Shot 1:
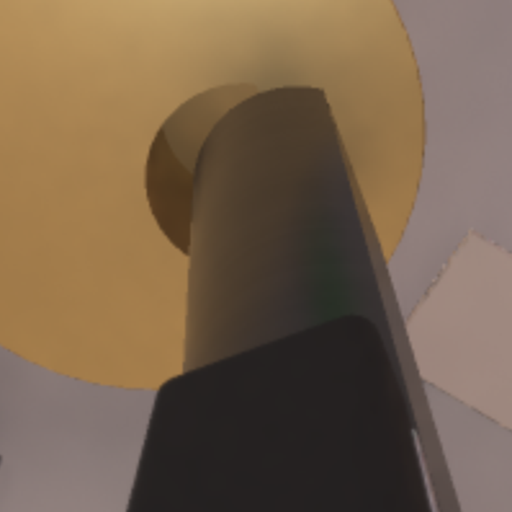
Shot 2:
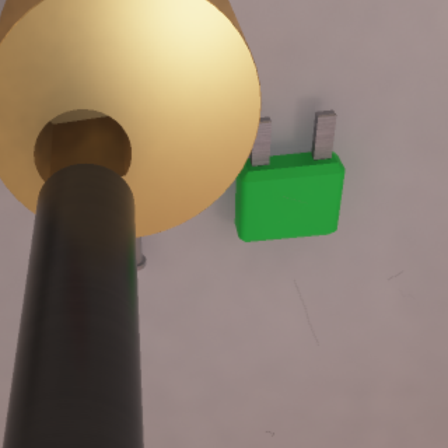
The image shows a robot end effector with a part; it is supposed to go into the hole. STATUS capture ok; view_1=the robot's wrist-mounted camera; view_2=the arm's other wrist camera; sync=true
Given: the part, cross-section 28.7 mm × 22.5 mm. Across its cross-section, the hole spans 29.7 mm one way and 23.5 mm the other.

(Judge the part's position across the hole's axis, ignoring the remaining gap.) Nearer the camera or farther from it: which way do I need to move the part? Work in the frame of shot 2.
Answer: Nearer the camera.
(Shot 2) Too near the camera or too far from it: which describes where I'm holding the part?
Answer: Too far from it.
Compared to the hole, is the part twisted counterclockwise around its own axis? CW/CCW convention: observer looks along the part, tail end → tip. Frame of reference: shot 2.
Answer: no
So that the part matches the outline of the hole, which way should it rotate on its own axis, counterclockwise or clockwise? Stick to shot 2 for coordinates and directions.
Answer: counterclockwise
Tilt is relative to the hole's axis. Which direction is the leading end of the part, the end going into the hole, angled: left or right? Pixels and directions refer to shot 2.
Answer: right
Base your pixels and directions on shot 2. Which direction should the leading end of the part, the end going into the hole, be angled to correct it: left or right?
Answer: left
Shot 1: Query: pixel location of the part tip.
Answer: (297, 187)
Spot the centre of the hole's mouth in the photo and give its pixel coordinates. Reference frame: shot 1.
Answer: (245, 180)
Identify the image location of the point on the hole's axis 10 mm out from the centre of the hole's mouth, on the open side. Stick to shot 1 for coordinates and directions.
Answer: (245, 200)
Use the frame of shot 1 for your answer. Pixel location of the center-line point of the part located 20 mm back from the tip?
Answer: (305, 237)
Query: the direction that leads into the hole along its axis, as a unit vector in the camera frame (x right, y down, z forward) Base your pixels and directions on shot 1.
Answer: [-0.11, -0.36, 0.93]
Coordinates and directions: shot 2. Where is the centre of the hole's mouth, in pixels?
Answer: (82, 155)
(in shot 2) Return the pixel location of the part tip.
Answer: (85, 207)
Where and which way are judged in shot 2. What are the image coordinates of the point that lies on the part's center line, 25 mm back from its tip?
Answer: (83, 257)
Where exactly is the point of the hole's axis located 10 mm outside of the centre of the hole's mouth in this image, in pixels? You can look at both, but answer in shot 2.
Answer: (82, 172)
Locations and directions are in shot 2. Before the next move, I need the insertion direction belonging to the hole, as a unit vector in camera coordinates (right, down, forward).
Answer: [0.02, -0.67, 0.74]
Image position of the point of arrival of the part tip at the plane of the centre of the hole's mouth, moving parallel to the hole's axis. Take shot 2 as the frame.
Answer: (85, 179)
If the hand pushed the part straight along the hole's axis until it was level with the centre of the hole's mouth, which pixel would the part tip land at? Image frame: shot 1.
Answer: (293, 156)
